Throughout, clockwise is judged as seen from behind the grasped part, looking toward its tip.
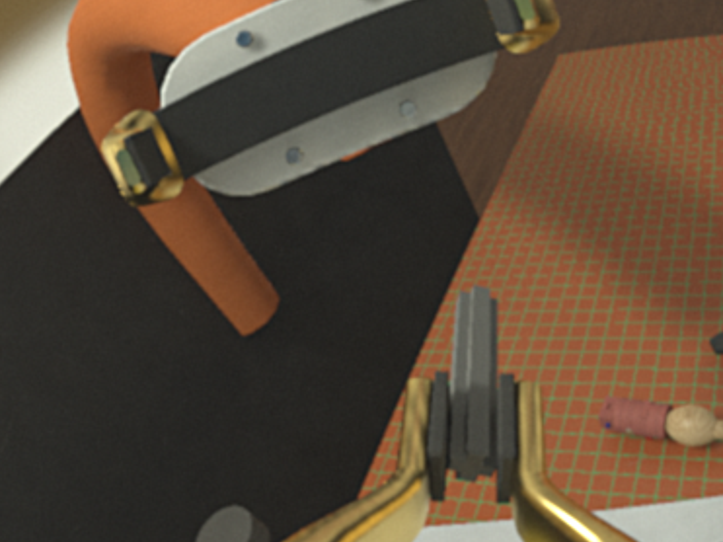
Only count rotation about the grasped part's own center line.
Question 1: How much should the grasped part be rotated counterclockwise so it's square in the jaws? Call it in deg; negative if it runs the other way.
14
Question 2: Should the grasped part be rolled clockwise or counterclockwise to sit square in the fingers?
counterclockwise
